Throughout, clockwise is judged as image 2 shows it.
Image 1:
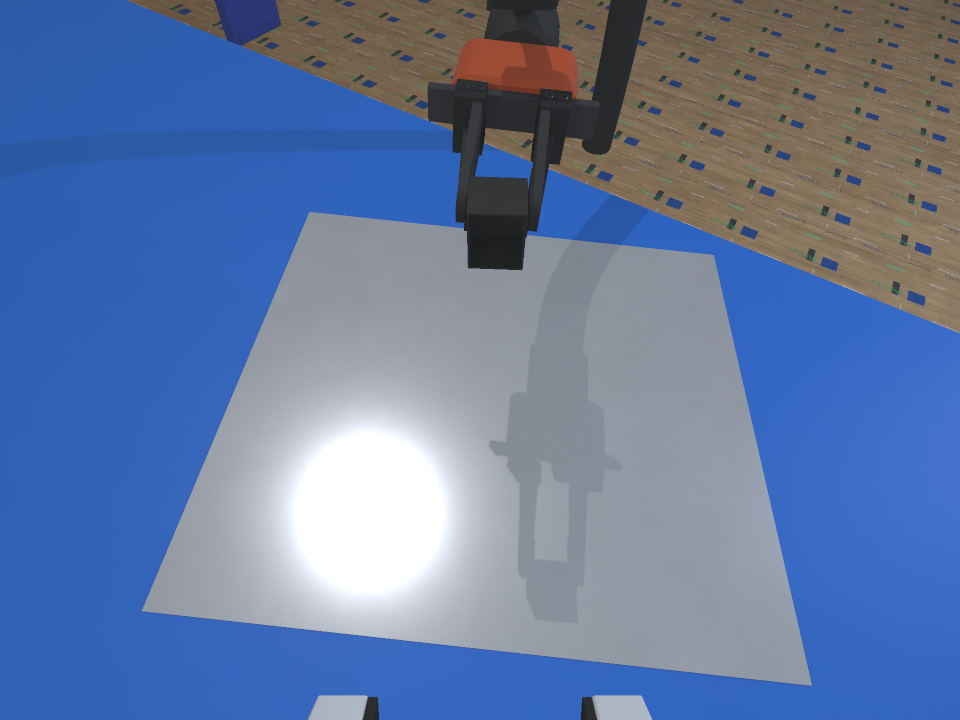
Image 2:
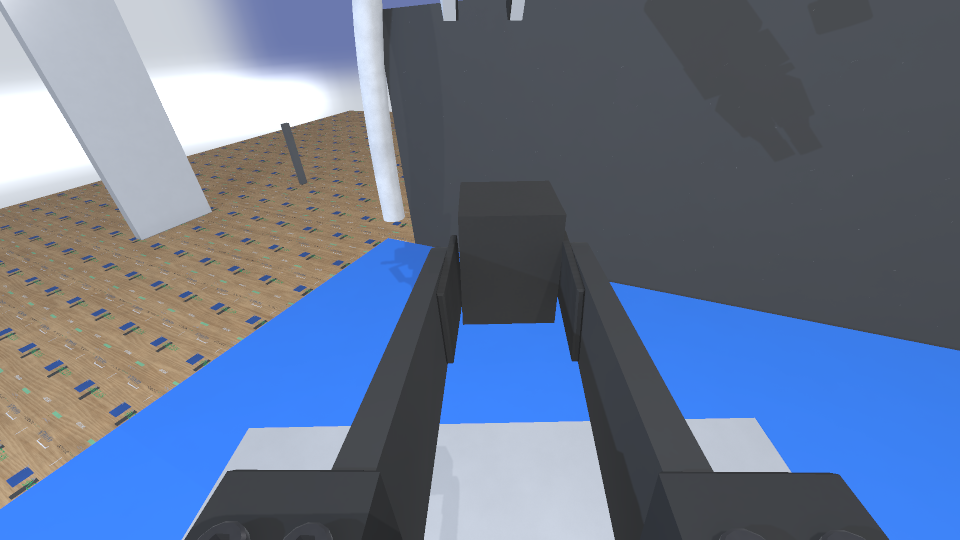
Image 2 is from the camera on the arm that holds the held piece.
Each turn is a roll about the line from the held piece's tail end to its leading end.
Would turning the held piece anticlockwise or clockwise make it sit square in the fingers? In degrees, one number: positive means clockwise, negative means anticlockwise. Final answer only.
-3
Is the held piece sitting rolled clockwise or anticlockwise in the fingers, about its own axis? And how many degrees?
Clockwise, 3°
